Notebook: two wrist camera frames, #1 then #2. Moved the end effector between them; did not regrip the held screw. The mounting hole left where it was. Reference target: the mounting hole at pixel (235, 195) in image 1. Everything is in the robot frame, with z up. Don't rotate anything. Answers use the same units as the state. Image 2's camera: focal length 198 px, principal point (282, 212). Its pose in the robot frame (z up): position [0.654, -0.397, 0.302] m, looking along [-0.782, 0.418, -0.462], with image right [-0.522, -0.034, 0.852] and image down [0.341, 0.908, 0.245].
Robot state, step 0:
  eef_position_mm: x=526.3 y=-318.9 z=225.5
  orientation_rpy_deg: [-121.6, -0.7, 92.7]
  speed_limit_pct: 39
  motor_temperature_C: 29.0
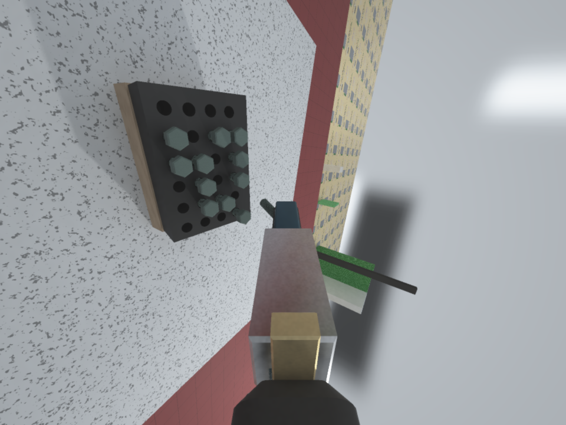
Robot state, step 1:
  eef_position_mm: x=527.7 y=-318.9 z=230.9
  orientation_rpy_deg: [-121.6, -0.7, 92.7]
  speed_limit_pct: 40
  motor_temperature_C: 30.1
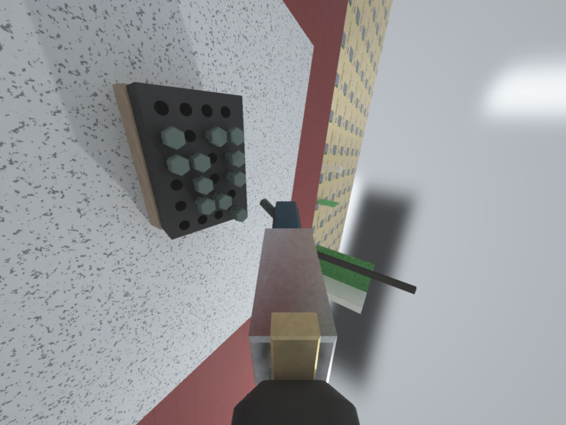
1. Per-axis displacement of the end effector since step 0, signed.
x=1.4 y=0.0 z=5.4
